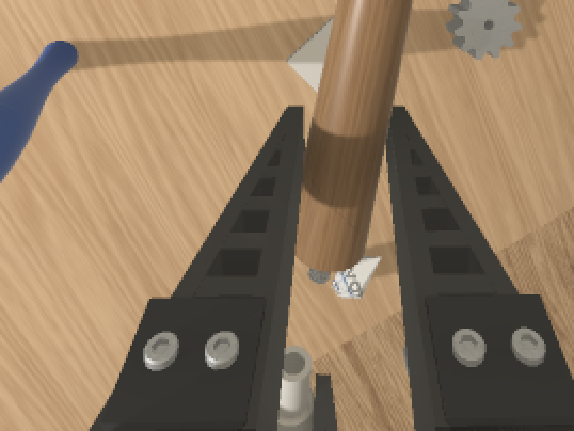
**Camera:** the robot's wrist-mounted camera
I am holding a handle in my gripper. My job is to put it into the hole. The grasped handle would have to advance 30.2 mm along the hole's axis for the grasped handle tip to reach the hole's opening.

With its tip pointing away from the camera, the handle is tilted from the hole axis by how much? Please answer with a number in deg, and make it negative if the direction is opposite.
1

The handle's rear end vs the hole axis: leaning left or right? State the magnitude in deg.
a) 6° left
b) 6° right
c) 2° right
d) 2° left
b

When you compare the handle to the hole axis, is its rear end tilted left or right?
right

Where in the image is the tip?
(319, 275)

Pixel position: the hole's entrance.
(293, 363)

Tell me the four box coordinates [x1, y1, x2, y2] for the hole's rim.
[281, 351, 305, 374]

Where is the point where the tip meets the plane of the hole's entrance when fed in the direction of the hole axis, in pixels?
(312, 365)

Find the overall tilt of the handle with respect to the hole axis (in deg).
6°
